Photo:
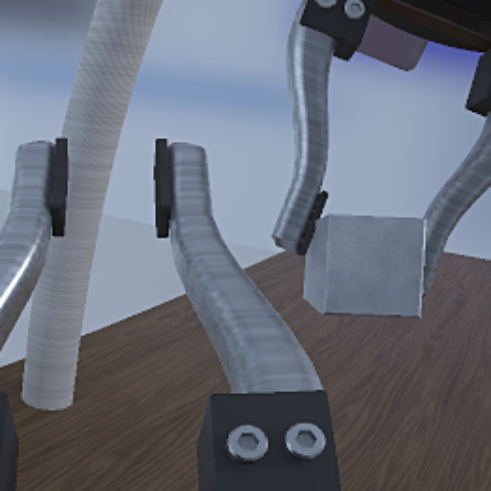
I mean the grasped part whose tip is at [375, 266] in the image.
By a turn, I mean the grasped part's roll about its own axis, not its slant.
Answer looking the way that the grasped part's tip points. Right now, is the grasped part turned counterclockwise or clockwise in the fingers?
Clockwise

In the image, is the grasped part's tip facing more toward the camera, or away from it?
Toward

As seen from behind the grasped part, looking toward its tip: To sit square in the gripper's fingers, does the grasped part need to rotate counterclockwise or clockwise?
Counterclockwise
